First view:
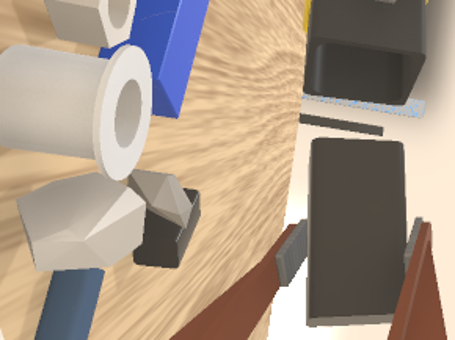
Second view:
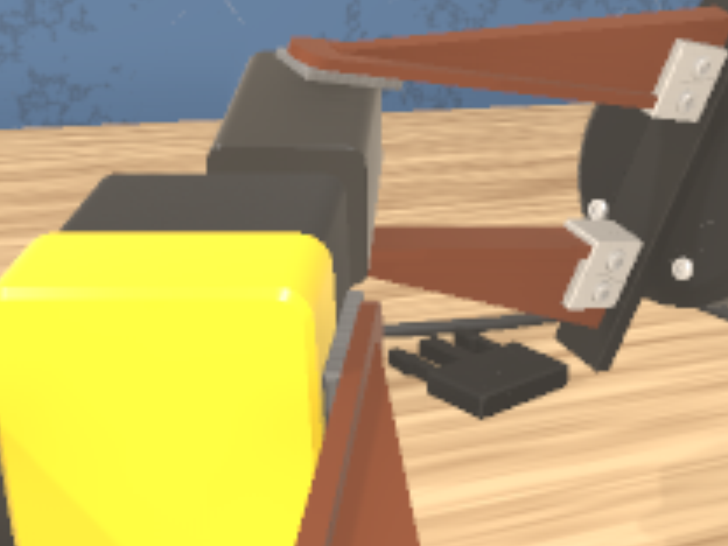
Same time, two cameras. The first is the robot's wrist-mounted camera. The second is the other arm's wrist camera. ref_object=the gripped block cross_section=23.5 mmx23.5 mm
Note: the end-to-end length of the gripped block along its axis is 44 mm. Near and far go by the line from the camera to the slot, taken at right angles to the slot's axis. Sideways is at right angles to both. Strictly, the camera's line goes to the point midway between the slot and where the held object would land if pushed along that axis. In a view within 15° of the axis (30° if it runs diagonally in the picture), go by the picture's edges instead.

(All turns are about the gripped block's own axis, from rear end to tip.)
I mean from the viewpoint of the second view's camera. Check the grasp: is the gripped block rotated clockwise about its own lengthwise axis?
No
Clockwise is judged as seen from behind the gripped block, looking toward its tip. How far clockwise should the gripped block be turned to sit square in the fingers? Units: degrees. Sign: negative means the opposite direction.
-20
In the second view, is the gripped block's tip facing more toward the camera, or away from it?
Toward
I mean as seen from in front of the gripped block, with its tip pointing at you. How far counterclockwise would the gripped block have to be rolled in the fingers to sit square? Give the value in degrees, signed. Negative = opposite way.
-20
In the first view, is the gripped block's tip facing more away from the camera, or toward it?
Away
